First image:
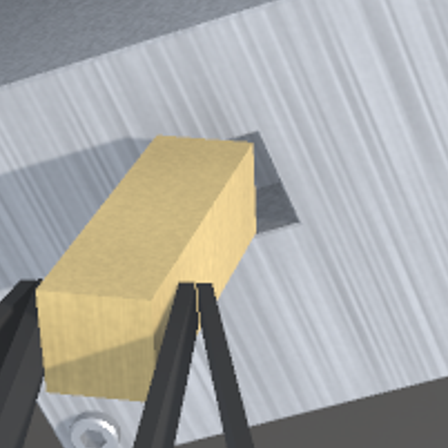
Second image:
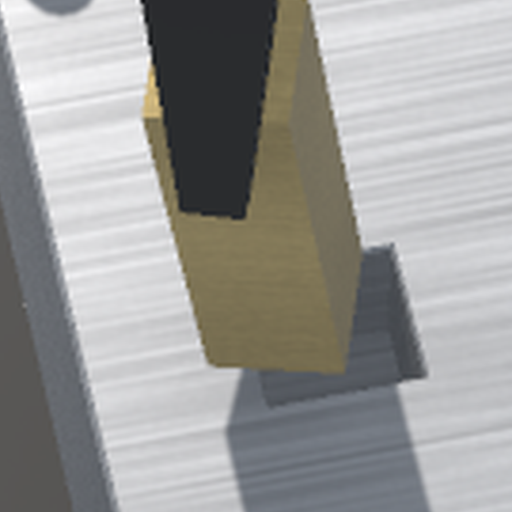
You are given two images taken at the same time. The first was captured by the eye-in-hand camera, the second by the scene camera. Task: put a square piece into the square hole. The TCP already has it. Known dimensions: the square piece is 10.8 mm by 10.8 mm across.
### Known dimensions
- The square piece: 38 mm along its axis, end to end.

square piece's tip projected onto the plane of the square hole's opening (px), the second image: (285, 336)
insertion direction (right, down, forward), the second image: [0.04, 0.43, 0.90]
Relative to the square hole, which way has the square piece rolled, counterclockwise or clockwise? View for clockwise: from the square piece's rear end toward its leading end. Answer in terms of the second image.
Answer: clockwise
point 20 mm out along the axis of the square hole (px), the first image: (198, 290)
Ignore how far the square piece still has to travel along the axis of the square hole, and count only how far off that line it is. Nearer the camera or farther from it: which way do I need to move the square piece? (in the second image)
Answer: Farther from it.
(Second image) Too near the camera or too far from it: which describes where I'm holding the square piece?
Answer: Too near the camera.
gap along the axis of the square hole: 3.8 mm
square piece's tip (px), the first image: (207, 184)
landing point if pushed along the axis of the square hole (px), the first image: (212, 166)
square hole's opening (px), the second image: (330, 325)
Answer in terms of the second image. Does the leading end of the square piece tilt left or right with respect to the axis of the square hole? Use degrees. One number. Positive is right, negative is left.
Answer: 7
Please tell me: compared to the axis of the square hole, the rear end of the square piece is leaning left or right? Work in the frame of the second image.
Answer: left
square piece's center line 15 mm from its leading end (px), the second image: (262, 211)
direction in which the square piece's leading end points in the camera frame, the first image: [0.14, -0.47, 0.87]
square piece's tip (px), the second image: (285, 308)
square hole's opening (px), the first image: (227, 193)
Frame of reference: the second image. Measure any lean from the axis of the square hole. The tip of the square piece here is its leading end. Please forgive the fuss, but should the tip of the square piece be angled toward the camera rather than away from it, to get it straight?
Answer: Yes
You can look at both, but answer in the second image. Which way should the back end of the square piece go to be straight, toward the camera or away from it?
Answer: Away from the camera, by 5°.
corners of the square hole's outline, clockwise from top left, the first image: (156, 162), (256, 133), (298, 223), (200, 251)
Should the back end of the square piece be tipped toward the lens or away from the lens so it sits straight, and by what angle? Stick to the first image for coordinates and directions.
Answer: Away from the lens, 4°
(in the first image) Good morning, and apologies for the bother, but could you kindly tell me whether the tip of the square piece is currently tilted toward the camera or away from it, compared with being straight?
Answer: Away
